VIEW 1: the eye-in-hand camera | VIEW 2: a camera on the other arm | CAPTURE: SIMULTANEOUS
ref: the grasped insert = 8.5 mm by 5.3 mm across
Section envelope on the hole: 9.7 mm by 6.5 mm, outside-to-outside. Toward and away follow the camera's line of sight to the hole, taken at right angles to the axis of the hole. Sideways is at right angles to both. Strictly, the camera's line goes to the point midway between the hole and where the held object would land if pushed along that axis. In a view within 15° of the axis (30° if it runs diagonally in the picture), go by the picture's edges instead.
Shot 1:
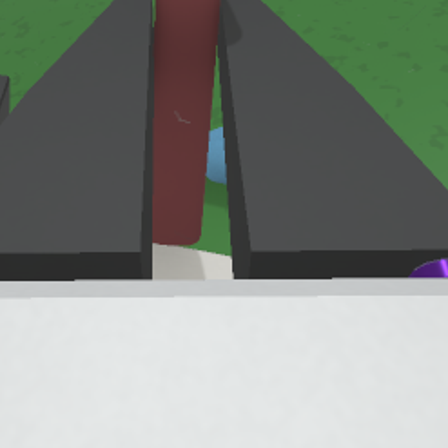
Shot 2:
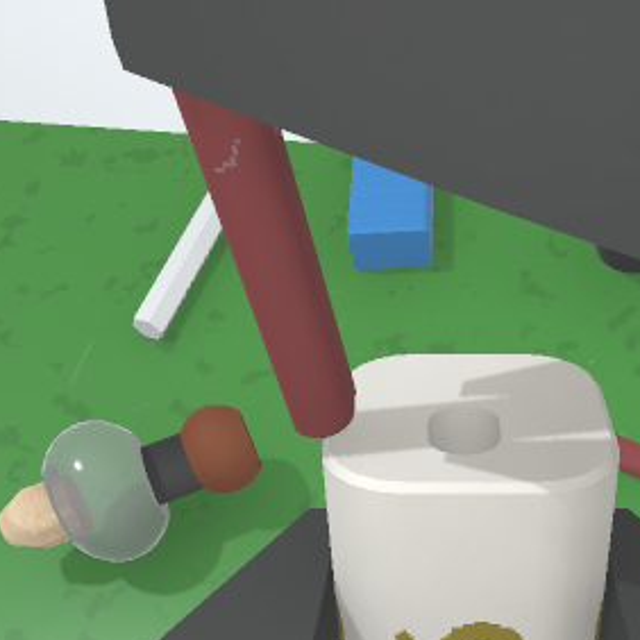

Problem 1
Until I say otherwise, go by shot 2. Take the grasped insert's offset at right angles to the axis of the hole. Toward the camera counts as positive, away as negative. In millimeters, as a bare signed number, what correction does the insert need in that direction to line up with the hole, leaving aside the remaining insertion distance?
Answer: -0.6
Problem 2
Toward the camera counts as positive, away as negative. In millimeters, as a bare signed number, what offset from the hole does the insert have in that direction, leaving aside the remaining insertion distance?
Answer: 0.6
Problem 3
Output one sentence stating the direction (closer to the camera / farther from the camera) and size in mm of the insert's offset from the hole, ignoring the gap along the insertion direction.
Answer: The insert is 0.6 mm closer to the camera.
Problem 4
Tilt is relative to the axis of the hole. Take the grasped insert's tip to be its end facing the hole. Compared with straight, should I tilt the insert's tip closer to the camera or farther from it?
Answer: Closer to the camera.
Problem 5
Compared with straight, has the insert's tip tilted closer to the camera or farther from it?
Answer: Farther from the camera.
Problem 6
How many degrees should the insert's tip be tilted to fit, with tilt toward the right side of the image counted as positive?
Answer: -10°
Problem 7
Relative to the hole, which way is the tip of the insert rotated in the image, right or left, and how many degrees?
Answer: Right, 10 degrees
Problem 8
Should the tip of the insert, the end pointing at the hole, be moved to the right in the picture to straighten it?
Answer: No
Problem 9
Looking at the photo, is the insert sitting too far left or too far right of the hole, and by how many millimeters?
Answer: Too far left, 12.0 mm
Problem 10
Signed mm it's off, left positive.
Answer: 12.0 mm
